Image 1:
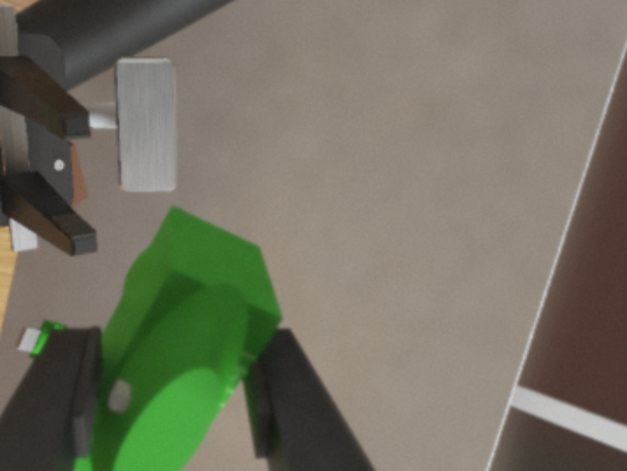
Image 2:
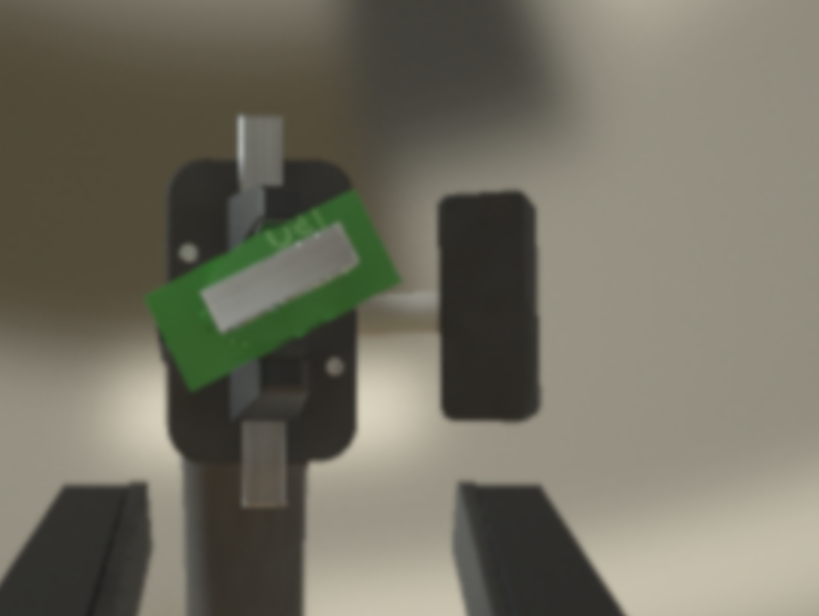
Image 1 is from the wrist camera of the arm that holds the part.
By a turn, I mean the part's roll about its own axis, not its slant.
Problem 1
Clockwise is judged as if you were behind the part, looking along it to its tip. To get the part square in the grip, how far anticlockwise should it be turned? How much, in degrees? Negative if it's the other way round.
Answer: 27
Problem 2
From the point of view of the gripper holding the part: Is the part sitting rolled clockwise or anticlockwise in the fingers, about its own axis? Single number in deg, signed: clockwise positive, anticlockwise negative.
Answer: 27
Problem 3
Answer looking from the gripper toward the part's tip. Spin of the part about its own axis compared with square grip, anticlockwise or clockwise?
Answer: Clockwise
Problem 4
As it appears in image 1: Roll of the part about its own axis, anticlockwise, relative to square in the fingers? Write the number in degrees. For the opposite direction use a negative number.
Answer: -27
